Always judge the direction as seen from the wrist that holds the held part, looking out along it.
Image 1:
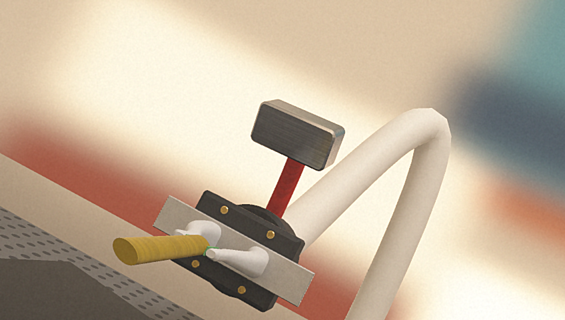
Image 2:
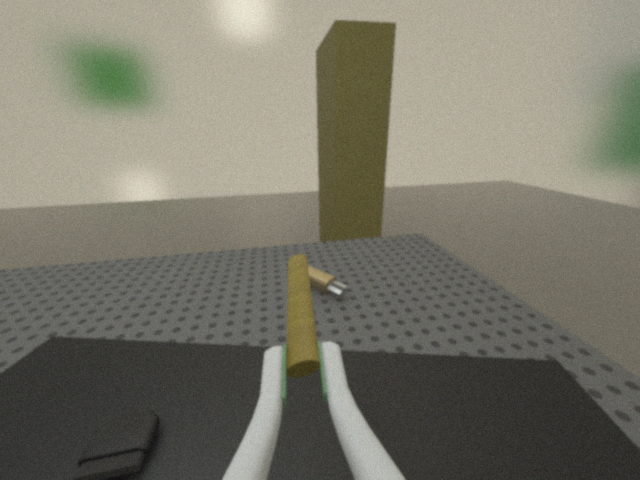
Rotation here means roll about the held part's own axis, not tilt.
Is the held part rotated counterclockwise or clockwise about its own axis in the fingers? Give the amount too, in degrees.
counterclockwise, 18°

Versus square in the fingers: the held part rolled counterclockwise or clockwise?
counterclockwise

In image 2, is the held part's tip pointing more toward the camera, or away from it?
away
